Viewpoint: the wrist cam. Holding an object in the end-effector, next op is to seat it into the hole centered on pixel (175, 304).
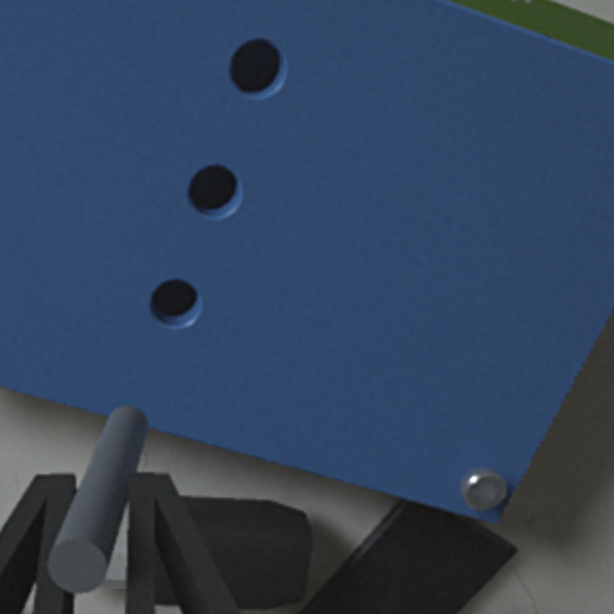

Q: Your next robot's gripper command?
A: Swing the object's tail end 7° right and 8° to the far side, pivoting on its tip. Move the object 7.3 mm right and 7.9 mm to the near side. Then guide it straight in.
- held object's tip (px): x=128, y=425
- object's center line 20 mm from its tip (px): x=104, y=492
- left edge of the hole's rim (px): x=151, y=306
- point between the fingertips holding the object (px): x=103, y=494
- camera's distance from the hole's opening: 13.0 cm

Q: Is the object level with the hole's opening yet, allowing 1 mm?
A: no
